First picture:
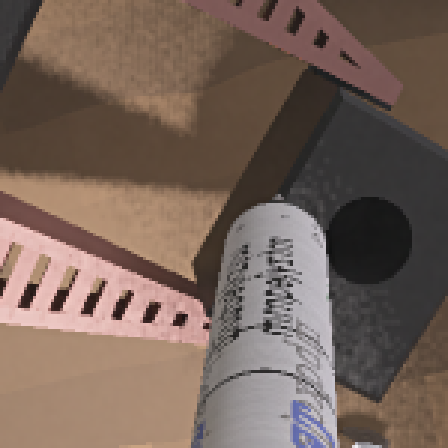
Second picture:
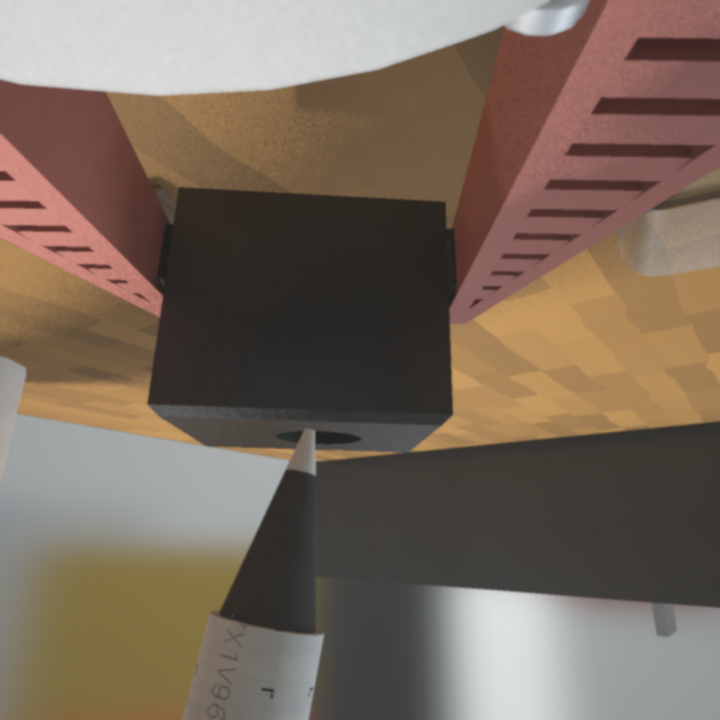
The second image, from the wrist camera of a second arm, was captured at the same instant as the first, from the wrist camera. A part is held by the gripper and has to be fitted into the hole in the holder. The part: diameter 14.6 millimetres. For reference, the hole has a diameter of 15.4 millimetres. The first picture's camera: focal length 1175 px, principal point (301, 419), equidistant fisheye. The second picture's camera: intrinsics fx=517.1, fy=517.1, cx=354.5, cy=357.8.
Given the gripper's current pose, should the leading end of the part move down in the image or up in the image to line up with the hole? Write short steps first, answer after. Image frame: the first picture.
Leading end at (278, 199), hole at (368, 241)
Gap along the axis ≈ 1.5 mm
Pushed straight in, it lands at (276, 198)
Its miss has a component of 46.2 px up in the image
Scale that way ≈ 5.81 px/mm
Offset = 46.2 / 5.81 = 8.0 mm
Final answer: down
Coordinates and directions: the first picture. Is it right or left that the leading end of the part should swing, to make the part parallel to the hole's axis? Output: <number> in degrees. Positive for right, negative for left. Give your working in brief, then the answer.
Leading end at (278, 199)
50 mm back along its center line: (271, 316)
If it were straight, that would be at (332, 277)
The difference has a component of 59.6 px left
At about 7.94 px/mm, that's 59.6 / 7.94 = 7.5 mm
Its tail end leans asin(7.5 / 50) = 9° that way, so its leading end points right
Final answer: -9
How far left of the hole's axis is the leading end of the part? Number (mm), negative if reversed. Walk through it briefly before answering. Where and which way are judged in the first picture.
Leading end at (278, 199), hole at (368, 241)
Gap along the axis ≈ 1.5 mm
Pushed straight in, it lands at (276, 198)
Its miss has a component of 92.2 px left
Scale that way ≈ 5.89 px/mm
Offset = 92.2 / 5.89 = 15.7 mm
Final answer: 15.7
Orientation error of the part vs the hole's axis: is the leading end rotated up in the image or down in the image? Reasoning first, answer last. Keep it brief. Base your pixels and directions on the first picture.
Leading end at (278, 199)
50 mm back along its center line: (271, 316)
If it were straight, that would be at (332, 277)
The difference has a component of 38.2 px down in the image
At about 7.71 px/mm, that's 38.2 / 7.71 = 5.0 mm
Its tail end leans asin(5.0 / 50) = 6° that way, so its leading end points up in the image
Final answer: up
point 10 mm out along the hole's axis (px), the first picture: (381, 255)
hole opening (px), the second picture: (318, 438)
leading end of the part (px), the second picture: (309, 430)
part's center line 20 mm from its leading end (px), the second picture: (277, 576)
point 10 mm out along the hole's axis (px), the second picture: (316, 495)
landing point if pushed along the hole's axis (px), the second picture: (310, 419)
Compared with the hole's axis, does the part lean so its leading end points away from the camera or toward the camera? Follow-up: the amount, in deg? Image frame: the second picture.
4° away
